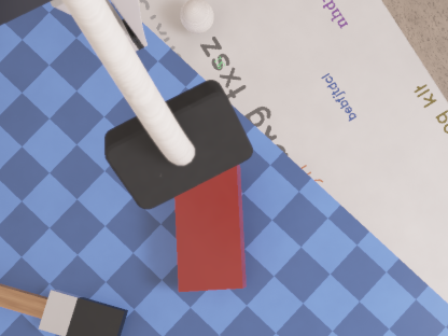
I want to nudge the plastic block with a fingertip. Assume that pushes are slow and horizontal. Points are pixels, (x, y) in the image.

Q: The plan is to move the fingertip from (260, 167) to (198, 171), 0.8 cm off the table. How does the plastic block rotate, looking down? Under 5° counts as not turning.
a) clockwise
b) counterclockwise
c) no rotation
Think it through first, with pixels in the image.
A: In the image, it goes mostly left.
The center of mass is at (210, 226).
The push's line passes above the center of mass.
Pushing left, above the center of mass, turns it counterclockwise.
Answer: b
